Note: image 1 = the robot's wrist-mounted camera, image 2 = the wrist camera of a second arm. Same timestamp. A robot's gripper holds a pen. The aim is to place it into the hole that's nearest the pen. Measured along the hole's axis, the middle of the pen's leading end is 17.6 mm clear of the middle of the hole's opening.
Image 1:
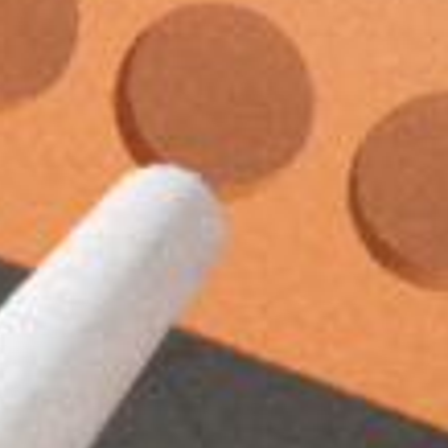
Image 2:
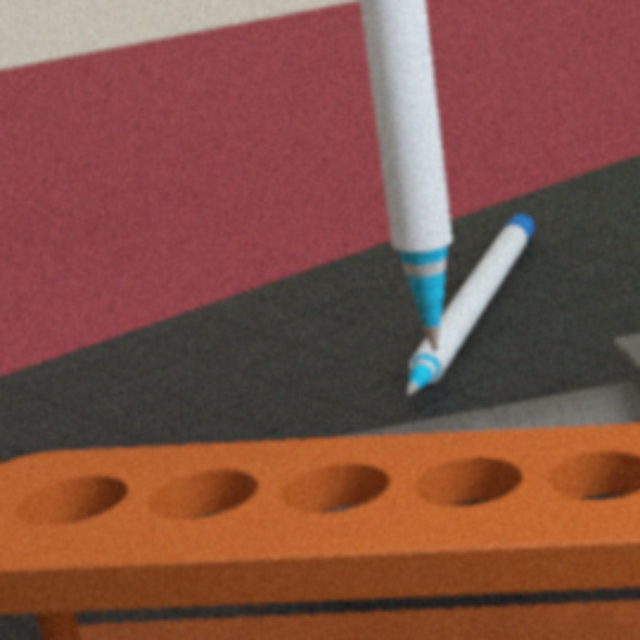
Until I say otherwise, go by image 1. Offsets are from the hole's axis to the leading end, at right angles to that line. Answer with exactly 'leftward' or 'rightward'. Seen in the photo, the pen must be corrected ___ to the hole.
leftward

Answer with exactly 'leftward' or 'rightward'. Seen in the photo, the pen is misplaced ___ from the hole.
rightward

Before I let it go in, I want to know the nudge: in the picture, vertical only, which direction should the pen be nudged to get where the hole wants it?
Up

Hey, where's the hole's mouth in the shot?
(213, 103)

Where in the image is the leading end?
(200, 179)

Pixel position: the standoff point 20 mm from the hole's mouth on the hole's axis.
(163, 158)

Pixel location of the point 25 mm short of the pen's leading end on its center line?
(127, 271)

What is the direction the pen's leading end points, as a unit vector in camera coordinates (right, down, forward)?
[0.23, -0.28, 0.93]

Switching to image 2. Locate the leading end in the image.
(435, 350)

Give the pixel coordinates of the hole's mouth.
(468, 481)

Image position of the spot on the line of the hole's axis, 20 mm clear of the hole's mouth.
(451, 334)

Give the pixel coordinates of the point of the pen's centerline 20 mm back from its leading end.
(415, 192)

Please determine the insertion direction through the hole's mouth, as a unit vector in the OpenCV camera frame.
[0.06, 0.91, 0.40]

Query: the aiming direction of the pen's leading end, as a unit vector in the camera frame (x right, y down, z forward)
[0.06, 0.91, 0.40]

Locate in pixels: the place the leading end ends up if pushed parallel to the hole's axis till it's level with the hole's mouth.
(450, 478)

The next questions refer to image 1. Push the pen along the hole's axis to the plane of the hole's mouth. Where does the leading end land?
(241, 128)
